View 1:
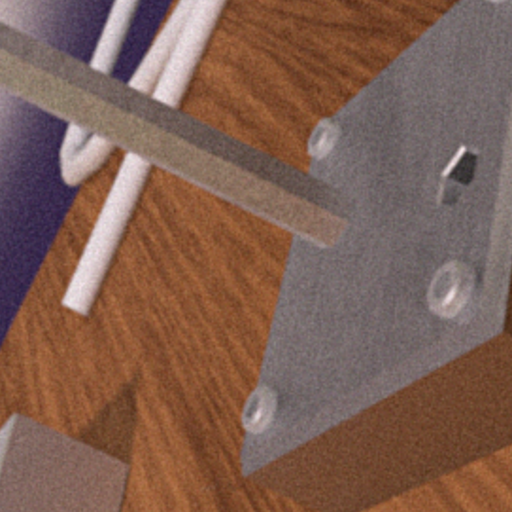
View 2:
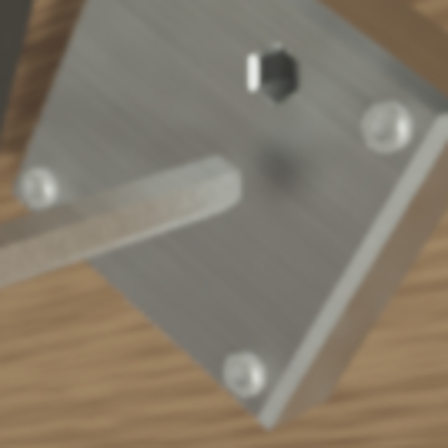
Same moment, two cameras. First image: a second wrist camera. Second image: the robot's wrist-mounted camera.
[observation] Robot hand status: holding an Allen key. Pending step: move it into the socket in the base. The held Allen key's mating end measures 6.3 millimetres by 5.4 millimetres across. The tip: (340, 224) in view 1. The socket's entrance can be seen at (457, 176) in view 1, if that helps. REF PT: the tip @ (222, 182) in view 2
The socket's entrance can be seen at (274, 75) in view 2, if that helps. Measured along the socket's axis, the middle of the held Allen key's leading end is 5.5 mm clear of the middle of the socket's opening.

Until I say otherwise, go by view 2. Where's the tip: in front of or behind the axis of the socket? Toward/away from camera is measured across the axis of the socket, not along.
Behind
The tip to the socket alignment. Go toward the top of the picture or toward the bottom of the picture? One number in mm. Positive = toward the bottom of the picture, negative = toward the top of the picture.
-9.3
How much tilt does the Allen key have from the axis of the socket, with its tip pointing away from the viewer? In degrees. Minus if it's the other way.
-1
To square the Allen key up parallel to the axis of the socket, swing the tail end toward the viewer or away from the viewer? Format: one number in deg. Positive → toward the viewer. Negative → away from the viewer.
1
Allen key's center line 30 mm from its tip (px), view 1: (70, 89)
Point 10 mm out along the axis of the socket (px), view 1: (362, 131)
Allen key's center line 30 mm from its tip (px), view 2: (28, 246)
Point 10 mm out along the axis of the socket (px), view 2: (216, 93)
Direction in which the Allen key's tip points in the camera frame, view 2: [0.77, -0.28, 0.57]
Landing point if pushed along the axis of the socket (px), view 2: (253, 171)
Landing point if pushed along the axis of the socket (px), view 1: (390, 247)
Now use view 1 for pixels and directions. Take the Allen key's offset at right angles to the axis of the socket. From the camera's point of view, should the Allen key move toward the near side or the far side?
Toward the near side.
